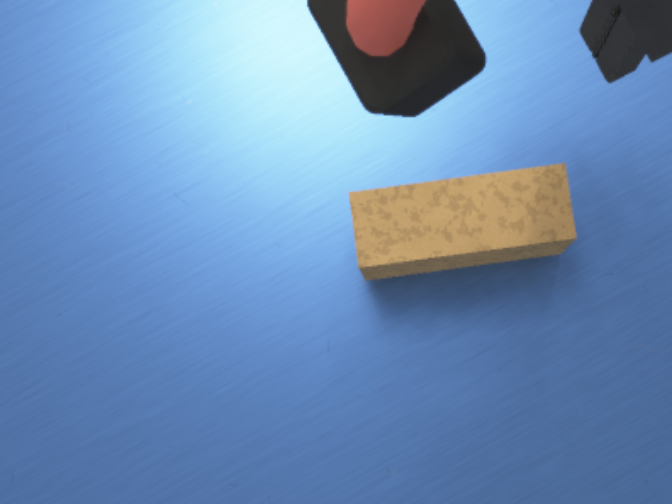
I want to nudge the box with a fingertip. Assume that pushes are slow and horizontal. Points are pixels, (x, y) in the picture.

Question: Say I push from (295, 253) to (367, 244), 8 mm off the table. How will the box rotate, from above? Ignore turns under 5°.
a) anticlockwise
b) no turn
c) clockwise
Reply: b
